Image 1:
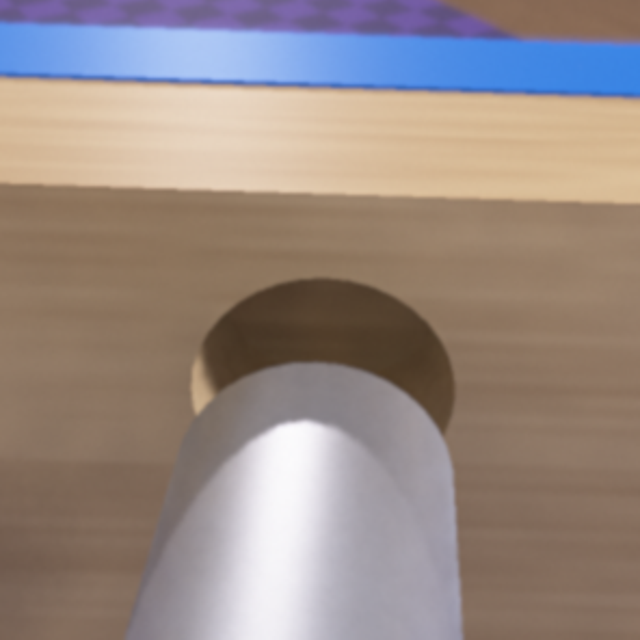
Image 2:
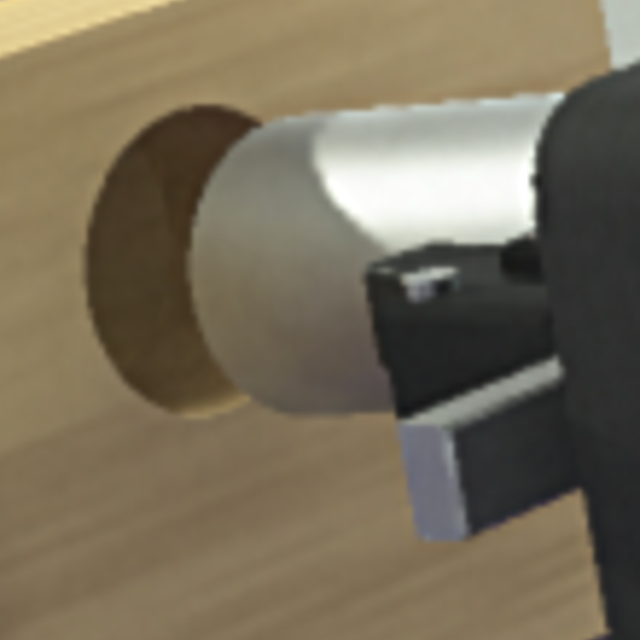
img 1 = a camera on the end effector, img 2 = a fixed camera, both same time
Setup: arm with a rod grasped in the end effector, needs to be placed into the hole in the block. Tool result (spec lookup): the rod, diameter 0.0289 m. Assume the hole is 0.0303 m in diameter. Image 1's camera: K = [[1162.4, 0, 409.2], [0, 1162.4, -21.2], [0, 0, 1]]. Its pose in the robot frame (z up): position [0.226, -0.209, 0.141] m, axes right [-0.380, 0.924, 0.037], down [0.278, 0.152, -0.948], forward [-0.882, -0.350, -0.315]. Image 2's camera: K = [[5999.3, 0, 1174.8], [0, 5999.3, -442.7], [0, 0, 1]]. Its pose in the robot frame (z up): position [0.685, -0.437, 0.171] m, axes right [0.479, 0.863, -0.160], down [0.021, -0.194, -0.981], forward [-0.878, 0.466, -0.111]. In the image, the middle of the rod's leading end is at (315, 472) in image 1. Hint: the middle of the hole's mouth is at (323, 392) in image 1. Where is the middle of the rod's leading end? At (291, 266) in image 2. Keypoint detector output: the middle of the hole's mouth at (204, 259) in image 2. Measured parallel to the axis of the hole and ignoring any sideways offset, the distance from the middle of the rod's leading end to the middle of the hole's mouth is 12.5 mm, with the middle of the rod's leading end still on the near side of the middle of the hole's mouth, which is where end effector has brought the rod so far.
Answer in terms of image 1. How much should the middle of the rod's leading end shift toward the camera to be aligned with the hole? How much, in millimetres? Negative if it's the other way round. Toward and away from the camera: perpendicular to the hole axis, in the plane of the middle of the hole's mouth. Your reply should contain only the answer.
0.4

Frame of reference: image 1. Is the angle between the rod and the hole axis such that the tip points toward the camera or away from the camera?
away
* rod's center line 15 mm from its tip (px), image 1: (303, 580)
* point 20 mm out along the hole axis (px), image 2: (344, 263)
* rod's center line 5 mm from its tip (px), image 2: (326, 264)
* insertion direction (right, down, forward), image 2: [-0.77, 0.05, 0.63]
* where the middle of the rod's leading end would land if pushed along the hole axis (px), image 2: (205, 263)
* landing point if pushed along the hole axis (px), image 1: (323, 395)
